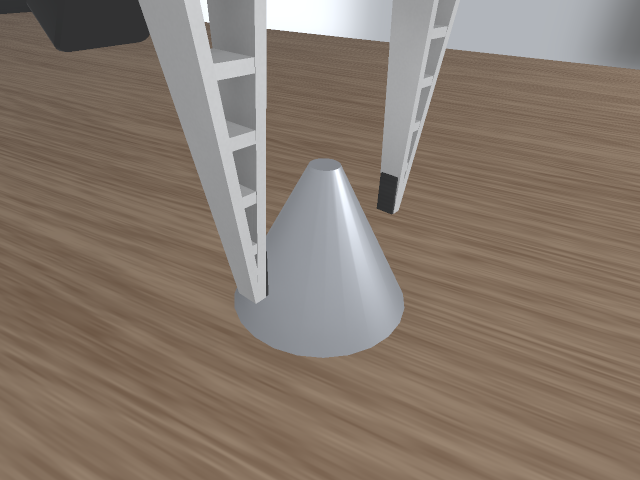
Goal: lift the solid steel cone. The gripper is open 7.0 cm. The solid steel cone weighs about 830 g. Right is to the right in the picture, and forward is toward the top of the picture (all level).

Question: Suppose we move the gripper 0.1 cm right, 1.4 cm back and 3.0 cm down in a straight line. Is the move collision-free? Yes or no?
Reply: No
